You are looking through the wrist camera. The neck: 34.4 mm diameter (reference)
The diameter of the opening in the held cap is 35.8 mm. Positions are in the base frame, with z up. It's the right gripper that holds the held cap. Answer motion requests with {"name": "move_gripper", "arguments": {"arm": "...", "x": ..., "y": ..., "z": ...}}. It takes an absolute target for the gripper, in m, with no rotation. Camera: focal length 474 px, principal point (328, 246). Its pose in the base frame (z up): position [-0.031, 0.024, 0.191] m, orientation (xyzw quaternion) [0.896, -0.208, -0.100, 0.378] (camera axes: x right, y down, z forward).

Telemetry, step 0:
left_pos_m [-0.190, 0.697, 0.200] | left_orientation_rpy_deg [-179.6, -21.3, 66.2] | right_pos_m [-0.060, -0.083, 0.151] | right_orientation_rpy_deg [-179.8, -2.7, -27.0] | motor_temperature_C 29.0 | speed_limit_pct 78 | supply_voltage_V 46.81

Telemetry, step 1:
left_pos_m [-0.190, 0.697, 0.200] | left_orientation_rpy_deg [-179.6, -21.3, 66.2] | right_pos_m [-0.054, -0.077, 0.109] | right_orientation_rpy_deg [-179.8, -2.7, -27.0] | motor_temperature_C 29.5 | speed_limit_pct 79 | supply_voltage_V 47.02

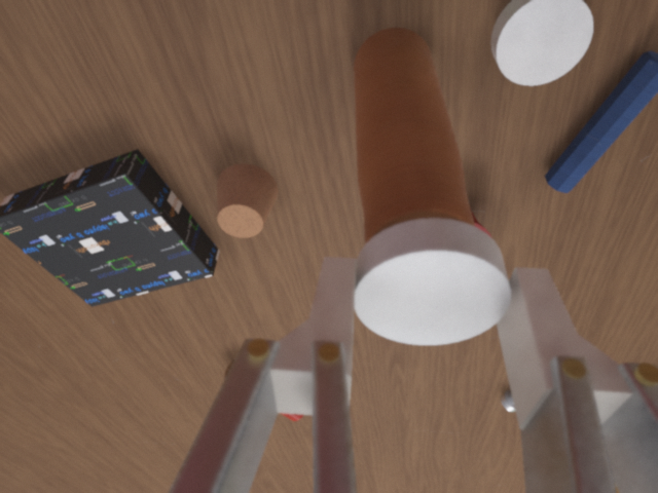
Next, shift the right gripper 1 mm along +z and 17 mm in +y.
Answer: {"name": "move_gripper", "arguments": {"arm": "right", "x": -0.054, "y": -0.060, "z": 0.110}}

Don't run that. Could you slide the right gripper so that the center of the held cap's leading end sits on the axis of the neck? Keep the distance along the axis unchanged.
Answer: {"name": "move_gripper", "arguments": {"arm": "right", "x": -0.056, "y": -0.082, "z": 0.109}}
